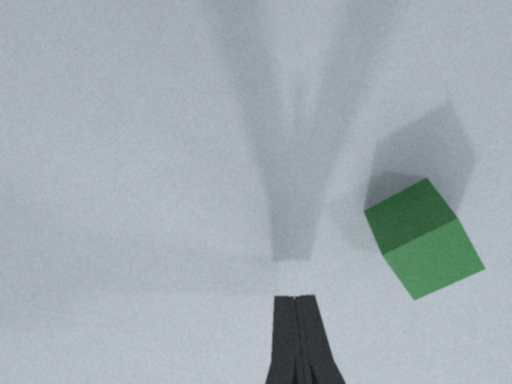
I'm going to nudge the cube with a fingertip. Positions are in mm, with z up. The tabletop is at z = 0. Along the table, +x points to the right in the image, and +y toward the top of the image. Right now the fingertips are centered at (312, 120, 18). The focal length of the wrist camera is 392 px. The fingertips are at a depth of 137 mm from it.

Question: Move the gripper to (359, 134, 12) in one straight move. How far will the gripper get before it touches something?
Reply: About 28 mm

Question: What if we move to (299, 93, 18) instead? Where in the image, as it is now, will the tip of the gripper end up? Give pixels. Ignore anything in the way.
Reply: (254, 362)

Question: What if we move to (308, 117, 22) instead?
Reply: (282, 329)
